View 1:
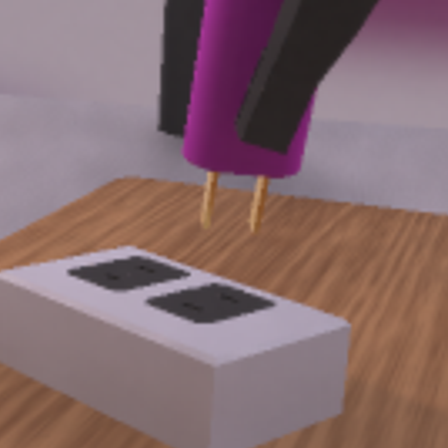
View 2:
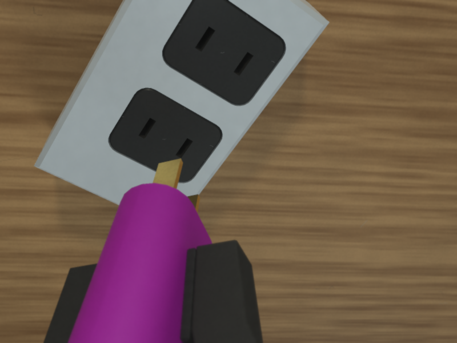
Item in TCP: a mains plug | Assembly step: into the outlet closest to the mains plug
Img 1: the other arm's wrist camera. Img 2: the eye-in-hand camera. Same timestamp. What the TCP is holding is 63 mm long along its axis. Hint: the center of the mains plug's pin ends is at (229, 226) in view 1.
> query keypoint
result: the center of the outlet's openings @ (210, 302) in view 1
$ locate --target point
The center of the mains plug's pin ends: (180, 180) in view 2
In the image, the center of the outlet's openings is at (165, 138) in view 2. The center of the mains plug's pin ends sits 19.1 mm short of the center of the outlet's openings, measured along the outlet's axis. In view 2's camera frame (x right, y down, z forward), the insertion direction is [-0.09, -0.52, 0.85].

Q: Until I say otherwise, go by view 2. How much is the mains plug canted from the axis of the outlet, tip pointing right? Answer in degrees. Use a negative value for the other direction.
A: 9

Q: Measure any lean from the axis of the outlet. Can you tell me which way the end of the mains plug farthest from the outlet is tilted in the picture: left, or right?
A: Left

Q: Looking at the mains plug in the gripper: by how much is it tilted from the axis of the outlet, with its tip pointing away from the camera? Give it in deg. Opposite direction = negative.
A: -8

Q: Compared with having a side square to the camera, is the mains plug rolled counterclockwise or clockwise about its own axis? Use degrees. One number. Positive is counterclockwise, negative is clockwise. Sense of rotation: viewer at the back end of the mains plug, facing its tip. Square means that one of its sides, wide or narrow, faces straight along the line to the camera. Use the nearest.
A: 32

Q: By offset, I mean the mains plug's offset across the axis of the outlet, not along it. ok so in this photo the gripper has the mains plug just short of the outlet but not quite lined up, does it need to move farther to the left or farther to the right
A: farther to the left

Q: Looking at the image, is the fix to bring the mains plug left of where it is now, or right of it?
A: The fix is to bring it left.

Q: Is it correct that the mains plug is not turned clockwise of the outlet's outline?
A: No

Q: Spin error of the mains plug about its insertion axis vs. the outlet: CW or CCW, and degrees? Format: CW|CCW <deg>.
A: CW 37

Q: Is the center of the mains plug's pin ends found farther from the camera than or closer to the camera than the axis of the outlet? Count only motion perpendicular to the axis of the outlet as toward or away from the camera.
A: Farther

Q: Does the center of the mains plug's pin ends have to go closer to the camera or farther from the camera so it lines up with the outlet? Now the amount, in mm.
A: 2.5 mm closer
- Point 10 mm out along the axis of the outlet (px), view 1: (213, 264)
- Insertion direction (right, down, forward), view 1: [-0.06, 0.95, 0.30]
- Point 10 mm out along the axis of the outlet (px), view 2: (165, 155)
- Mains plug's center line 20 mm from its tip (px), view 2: (166, 234)
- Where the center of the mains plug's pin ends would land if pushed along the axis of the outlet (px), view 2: (179, 146)
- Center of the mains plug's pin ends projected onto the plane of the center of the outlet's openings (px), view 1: (224, 299)

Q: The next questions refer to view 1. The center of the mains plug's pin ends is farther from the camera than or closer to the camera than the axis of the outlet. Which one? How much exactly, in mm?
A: 3.5 mm farther

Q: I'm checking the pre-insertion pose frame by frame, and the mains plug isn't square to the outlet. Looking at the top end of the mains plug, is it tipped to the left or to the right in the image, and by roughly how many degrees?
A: To the right, about 6°

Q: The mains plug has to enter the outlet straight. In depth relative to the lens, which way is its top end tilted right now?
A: Toward the lens

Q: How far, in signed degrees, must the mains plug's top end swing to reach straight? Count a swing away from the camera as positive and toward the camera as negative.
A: +11°
